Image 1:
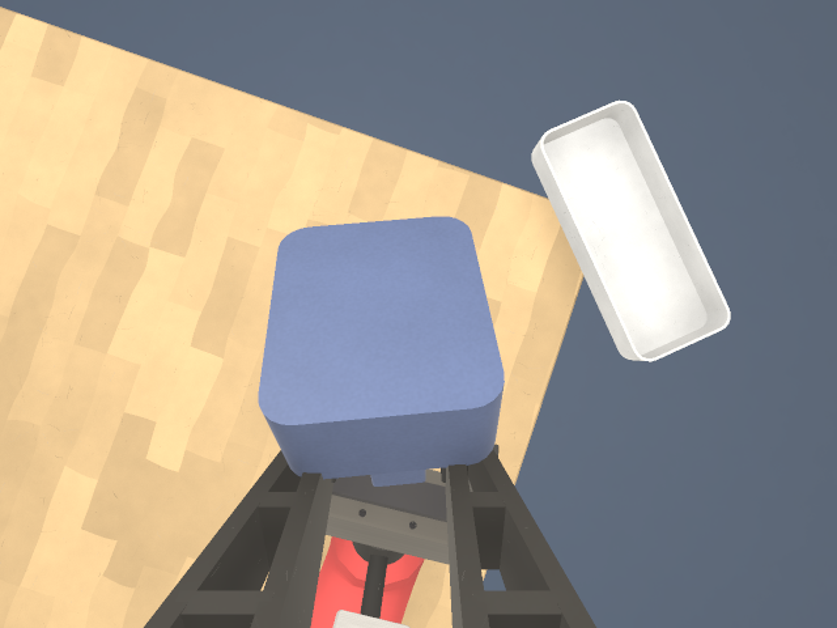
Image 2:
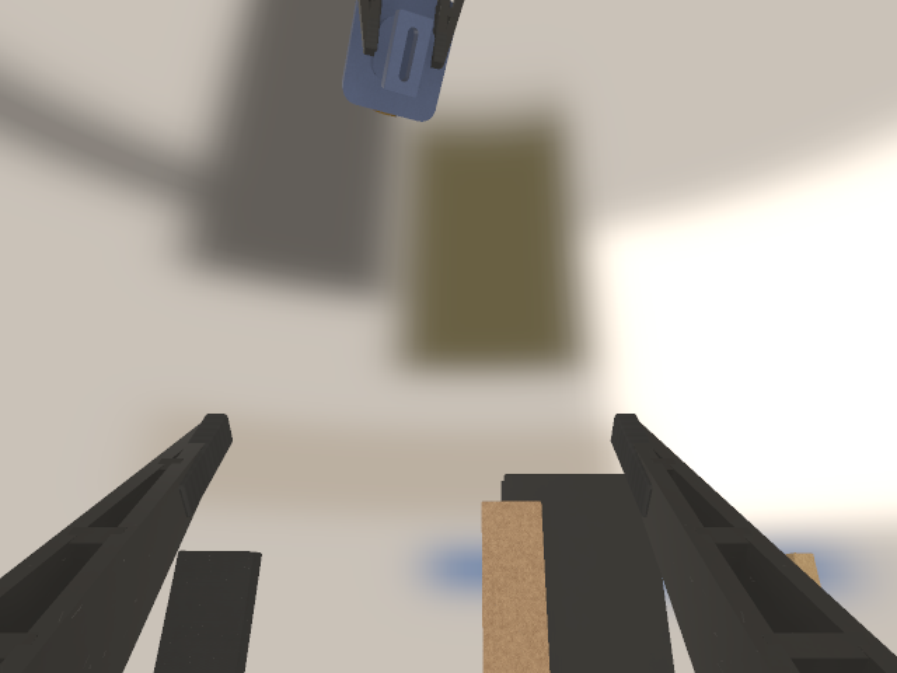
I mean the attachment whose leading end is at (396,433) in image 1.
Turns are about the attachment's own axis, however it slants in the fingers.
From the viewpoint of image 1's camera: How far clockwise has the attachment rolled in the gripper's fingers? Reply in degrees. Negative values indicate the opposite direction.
-4.9
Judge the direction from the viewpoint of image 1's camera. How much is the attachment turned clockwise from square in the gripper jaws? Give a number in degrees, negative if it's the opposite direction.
-4.9
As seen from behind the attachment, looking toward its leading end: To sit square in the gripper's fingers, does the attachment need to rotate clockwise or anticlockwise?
clockwise
